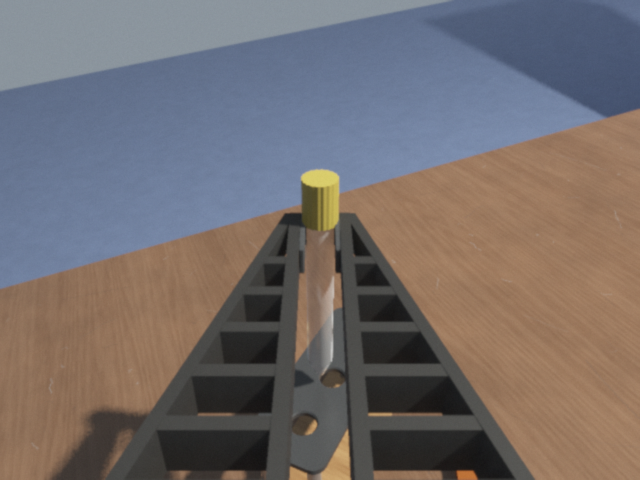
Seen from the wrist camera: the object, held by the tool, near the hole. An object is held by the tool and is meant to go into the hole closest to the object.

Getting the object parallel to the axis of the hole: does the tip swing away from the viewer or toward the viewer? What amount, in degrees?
0°
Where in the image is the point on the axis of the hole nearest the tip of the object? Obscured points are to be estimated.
(331, 368)
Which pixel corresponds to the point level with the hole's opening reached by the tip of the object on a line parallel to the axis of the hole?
(320, 382)
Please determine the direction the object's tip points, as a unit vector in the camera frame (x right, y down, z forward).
[0.00, 0.83, 0.55]
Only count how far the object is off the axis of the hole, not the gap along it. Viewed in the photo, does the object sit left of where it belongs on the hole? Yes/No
Yes
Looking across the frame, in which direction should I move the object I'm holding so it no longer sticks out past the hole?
To the right.
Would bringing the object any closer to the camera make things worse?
Yes
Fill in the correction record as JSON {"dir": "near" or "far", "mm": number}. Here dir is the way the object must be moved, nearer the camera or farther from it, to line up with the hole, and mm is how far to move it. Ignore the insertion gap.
{"dir": "far", "mm": 2}
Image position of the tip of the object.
(320, 373)
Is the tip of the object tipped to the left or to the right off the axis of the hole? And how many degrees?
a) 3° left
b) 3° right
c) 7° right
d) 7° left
a
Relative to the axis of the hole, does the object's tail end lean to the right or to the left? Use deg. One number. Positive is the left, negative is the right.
-3
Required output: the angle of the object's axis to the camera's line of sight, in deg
43
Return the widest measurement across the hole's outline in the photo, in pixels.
25
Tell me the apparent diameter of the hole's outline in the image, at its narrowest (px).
19
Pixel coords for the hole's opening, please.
(332, 377)
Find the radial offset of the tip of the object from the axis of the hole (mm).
5
